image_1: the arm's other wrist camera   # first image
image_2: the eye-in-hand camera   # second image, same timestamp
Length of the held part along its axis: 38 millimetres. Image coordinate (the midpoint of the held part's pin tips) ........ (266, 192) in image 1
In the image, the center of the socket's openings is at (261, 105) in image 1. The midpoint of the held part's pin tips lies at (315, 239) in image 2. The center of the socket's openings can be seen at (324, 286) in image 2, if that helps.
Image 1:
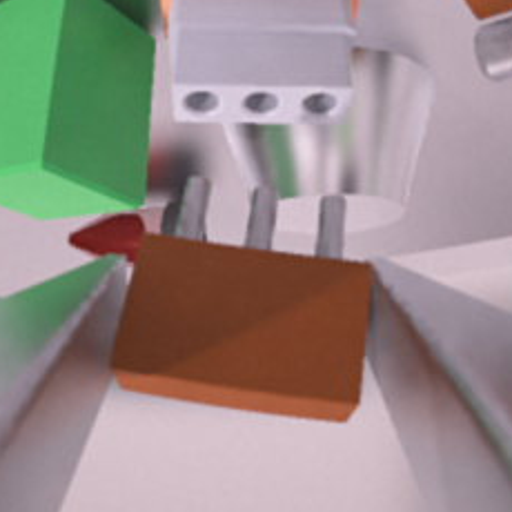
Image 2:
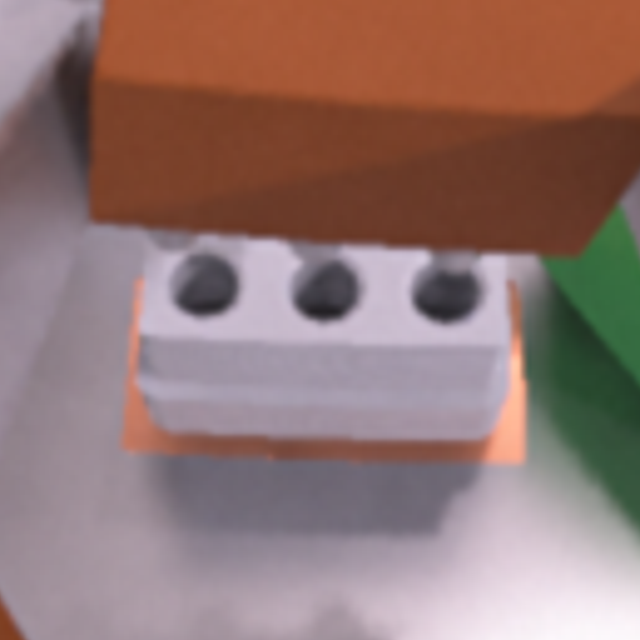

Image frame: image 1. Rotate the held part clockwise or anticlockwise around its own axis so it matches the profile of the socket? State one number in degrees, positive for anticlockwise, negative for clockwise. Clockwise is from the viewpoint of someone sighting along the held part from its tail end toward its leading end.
0
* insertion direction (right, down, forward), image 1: [0.03, -0.77, 0.64]
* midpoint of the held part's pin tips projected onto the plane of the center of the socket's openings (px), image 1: (265, 90)
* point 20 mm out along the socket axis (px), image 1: (262, 189)
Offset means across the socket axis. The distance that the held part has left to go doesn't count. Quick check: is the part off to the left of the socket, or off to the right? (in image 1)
It's off to the right.
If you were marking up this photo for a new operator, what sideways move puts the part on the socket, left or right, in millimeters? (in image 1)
Left, 0.8 mm
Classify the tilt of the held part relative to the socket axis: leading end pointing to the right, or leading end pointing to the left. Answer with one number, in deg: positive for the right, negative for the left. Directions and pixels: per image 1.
8
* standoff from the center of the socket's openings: 23.5 mm
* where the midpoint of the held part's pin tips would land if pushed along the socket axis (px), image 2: (317, 330)
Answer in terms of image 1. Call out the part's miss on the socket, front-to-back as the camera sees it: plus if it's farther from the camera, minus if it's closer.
-4.6 mm
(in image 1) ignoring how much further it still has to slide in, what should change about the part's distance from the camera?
make it farther
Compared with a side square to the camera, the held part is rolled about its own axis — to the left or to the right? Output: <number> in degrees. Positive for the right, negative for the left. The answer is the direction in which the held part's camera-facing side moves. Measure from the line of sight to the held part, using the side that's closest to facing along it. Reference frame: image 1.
-2
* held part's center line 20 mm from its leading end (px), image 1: (250, 295)
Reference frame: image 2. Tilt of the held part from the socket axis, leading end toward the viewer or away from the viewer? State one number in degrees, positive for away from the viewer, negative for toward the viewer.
0
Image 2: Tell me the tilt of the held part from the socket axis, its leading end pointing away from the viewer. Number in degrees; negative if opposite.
0
